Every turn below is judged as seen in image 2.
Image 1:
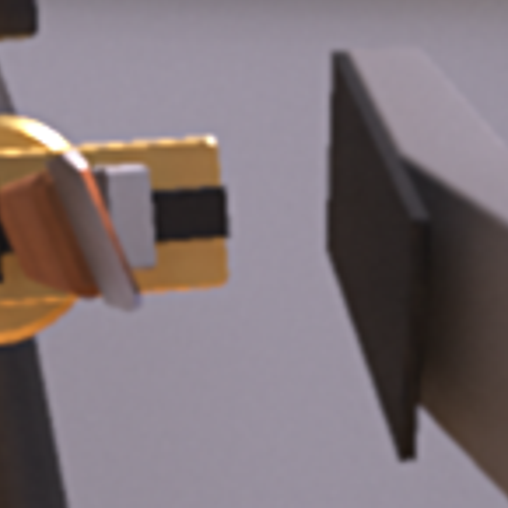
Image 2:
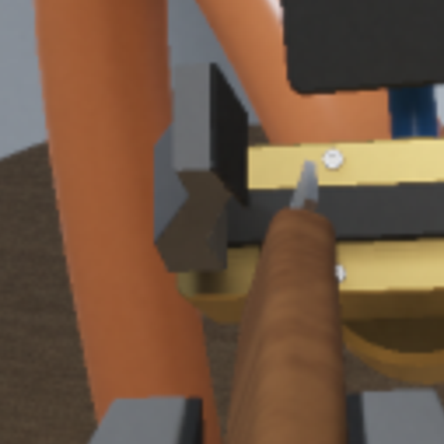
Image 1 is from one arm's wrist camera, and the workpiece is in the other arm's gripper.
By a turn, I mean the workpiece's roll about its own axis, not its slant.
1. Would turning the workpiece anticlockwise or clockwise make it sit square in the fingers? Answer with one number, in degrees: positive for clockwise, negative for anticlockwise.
-19
